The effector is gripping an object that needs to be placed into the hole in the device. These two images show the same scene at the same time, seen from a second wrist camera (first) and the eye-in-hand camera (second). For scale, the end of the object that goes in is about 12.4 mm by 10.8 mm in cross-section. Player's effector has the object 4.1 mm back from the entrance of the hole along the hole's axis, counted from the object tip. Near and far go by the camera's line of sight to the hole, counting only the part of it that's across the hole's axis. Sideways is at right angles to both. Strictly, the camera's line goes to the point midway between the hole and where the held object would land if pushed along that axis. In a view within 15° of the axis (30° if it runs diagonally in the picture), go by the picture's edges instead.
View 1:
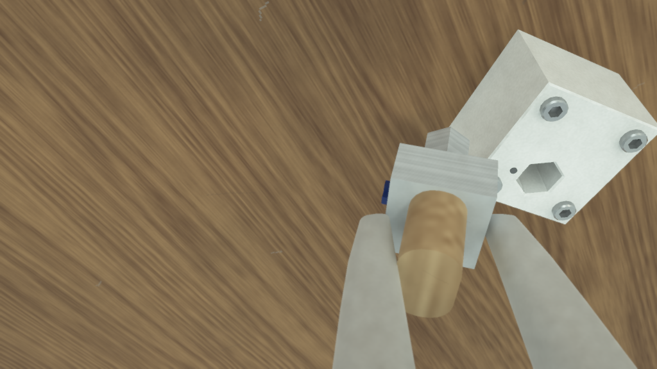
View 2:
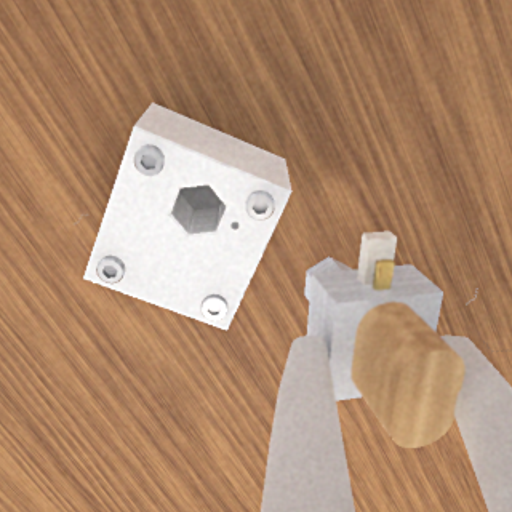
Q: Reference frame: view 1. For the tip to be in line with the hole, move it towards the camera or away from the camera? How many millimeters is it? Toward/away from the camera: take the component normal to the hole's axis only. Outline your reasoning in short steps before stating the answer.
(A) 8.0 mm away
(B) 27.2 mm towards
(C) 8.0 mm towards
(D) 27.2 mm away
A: View 1: tip at [446, 145], hole at [539, 179]
View 2: tip at [326, 279], hole at [198, 210]
Let g be the gap along the axis, d the offset away from view 1's camera, and s the offset to the right in view 1
s ≈ -19.7 mm
In view 1 it looks -17.1 mm out along the axis: 0.72 g + 0.69 d + 0.06 s = -17.1
In view 2 it looks 8.9 mm out along the axis: 0.33 g - 0.72 d + 0.61 s = 8.9
Solving: g = 4.0 mm, d = -27.2 mm
Final answer: D
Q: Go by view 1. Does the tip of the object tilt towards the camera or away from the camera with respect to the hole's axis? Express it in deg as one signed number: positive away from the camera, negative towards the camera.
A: +8
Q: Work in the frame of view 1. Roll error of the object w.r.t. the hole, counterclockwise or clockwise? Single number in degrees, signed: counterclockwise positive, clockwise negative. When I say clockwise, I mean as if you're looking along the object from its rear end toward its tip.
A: +21
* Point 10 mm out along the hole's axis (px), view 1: [550, 203]
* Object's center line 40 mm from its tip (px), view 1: [429, 256]
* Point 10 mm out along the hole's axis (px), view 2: [195, 226]
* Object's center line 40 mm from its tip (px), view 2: [405, 375]
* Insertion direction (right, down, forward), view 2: [-0.02, -0.46, 0.89]
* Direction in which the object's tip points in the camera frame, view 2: [-0.27, -0.46, 0.85]
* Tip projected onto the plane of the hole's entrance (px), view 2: [324, 272]
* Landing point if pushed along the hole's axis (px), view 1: [443, 135]
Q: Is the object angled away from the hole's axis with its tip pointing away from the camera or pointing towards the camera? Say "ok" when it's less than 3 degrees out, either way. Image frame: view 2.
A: ok
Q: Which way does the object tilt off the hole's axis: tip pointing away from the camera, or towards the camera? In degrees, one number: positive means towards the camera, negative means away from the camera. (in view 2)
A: +2
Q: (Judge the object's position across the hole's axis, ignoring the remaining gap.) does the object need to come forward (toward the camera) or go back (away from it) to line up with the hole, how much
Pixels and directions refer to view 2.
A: forward, 17.3 mm
